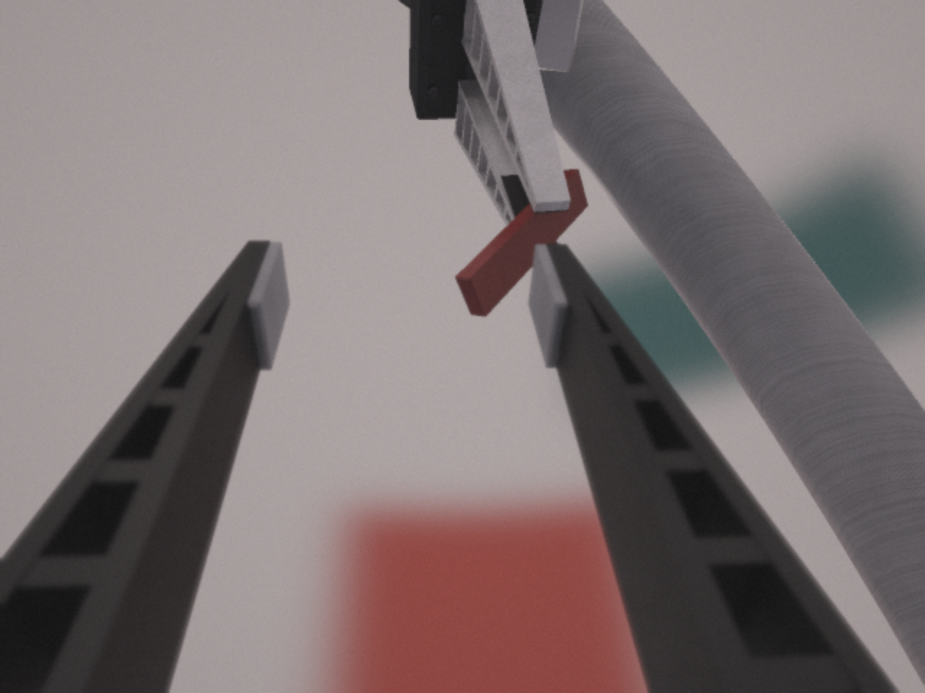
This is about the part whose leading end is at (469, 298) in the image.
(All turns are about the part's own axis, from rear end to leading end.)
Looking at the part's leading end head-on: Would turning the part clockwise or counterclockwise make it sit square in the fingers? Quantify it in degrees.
clockwise, 31 degrees
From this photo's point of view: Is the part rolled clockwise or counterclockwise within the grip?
counterclockwise
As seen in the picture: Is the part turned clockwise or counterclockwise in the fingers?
counterclockwise
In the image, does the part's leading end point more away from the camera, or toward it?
toward
